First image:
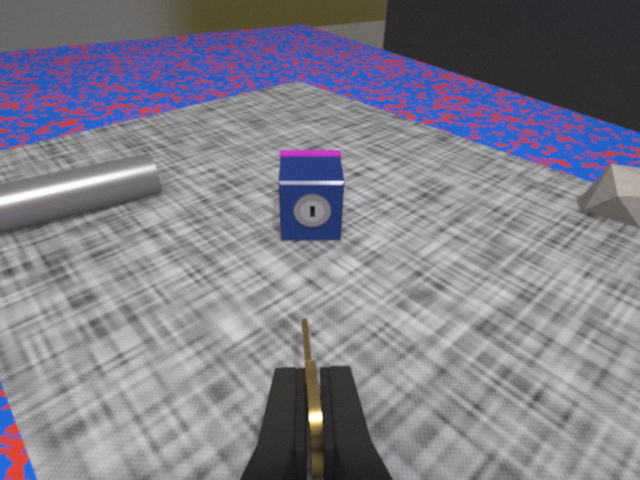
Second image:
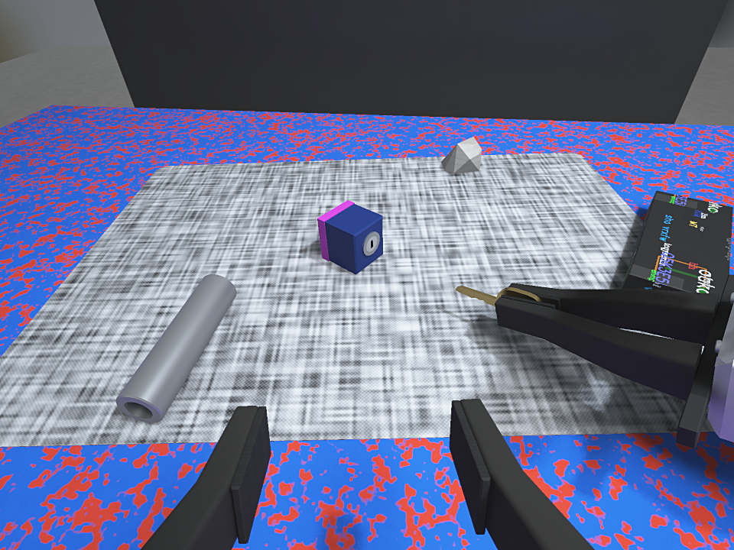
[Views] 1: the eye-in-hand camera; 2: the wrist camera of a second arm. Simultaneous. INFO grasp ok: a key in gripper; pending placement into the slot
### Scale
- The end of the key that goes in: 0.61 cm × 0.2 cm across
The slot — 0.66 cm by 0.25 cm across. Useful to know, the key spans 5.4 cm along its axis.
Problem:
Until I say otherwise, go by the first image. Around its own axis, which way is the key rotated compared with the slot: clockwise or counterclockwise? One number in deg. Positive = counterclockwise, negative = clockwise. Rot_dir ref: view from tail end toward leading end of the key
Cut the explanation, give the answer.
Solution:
1

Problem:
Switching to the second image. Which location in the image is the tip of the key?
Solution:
(456, 288)

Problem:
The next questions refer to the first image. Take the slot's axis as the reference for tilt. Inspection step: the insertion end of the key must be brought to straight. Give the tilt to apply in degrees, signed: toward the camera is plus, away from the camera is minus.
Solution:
5°

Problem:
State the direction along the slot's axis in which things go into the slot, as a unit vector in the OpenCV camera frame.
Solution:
[-0.03, -0.59, 0.81]

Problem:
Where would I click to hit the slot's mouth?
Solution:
(312, 211)

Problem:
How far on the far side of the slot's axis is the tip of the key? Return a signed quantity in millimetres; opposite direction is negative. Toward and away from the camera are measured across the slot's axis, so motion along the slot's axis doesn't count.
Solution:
-0.3

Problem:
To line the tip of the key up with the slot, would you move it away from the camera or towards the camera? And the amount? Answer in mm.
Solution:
0.3 mm away

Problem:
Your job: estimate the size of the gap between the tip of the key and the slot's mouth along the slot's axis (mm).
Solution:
73.2

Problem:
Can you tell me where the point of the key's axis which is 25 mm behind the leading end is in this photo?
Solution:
(309, 374)

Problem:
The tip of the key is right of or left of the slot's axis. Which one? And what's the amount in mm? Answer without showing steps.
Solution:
4.3 mm left

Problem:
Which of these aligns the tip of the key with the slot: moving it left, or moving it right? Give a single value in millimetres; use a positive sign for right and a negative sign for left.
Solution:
4.3

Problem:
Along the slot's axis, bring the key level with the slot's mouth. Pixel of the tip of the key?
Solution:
(303, 210)

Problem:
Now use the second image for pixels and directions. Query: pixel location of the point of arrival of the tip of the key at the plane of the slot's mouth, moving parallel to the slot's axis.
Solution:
(367, 246)

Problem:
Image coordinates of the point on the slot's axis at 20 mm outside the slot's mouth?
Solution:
(393, 254)

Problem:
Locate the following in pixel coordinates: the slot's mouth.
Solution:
(371, 243)

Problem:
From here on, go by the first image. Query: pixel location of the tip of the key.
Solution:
(304, 320)

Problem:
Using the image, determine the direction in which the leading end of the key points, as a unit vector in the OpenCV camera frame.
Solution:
[-0.10, -0.51, 0.86]

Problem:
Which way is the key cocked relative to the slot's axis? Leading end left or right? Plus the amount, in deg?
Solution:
4 degrees left

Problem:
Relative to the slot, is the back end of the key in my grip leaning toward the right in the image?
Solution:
Yes

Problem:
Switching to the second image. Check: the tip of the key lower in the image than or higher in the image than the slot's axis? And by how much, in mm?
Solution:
2.8 mm lower

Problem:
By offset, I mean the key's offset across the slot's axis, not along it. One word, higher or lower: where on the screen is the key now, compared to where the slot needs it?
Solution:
lower
